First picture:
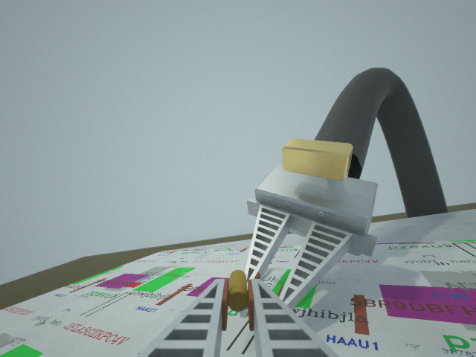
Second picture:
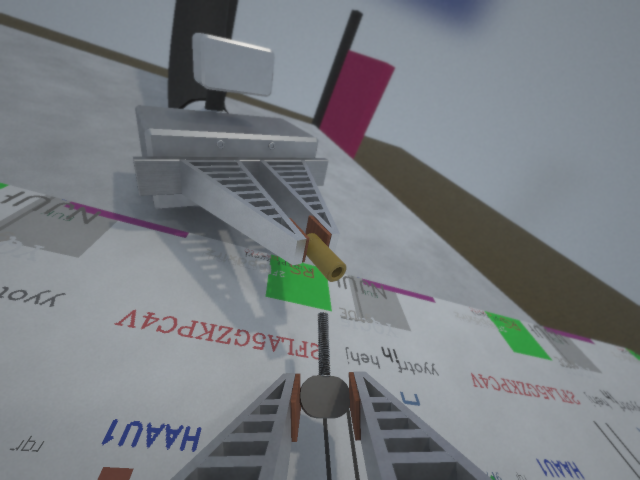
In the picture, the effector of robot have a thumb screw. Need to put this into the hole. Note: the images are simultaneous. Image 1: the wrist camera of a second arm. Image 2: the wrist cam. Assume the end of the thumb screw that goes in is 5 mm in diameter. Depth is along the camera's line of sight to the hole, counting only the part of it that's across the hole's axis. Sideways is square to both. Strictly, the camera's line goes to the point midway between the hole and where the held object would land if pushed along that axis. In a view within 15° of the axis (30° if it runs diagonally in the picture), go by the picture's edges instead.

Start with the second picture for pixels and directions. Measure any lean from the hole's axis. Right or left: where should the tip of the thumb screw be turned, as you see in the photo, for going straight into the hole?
left
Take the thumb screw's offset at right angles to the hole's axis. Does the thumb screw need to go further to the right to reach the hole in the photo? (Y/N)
Y
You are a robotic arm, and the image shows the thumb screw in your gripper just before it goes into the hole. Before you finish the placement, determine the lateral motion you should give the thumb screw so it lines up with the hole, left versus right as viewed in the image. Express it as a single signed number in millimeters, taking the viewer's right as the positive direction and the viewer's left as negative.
+16.1 mm
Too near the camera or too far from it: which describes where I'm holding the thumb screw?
Too far from it.
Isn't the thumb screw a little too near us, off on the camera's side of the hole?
No
